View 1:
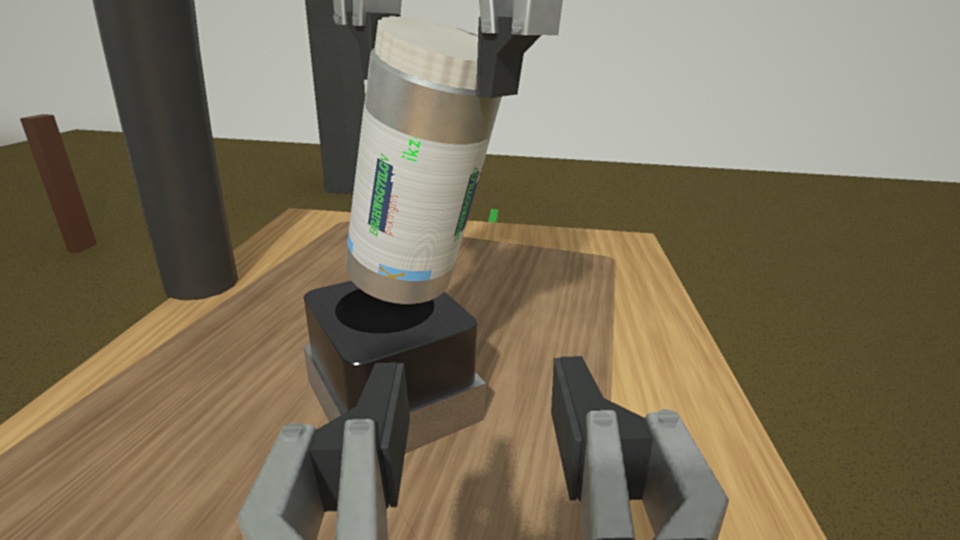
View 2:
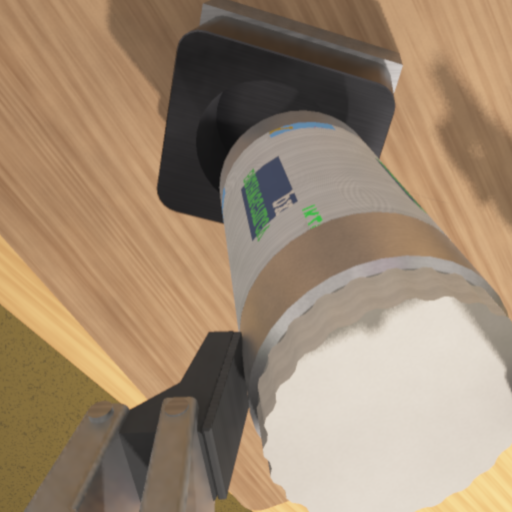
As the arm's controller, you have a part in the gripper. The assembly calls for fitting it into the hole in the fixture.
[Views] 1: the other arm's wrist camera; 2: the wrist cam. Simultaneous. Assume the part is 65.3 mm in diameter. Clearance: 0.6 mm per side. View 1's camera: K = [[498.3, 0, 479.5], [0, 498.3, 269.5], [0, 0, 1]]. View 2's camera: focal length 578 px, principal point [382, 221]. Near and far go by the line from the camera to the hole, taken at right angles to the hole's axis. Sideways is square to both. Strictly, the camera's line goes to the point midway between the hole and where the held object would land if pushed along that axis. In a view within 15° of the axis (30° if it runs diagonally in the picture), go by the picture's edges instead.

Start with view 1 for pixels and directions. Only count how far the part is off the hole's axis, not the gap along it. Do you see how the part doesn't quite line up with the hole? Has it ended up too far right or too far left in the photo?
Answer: It's ended up too far right.

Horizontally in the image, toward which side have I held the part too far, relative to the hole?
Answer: The right.

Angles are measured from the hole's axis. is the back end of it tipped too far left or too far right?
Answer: right

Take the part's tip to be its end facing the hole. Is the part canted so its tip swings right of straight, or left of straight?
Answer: Left

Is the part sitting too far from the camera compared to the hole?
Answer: No

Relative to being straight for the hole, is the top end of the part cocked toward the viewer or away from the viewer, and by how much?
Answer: Toward the viewer, 12°
